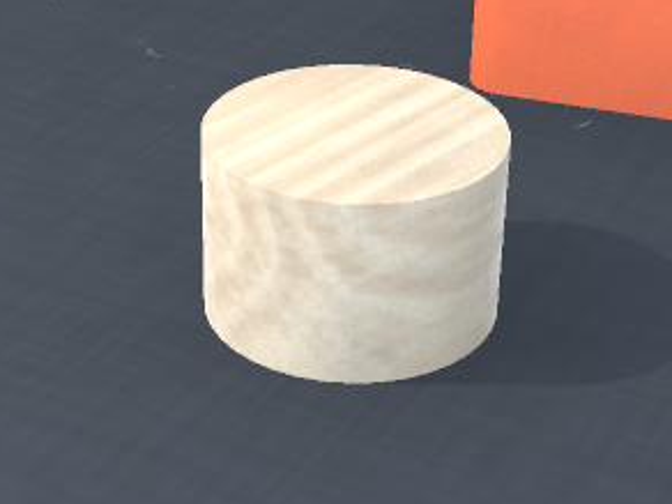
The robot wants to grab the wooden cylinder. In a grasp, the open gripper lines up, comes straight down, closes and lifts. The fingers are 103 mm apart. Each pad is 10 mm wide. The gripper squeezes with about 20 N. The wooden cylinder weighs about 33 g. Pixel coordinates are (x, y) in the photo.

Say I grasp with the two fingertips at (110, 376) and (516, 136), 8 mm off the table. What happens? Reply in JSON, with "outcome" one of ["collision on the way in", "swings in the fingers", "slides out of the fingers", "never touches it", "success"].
{"outcome": "success"}
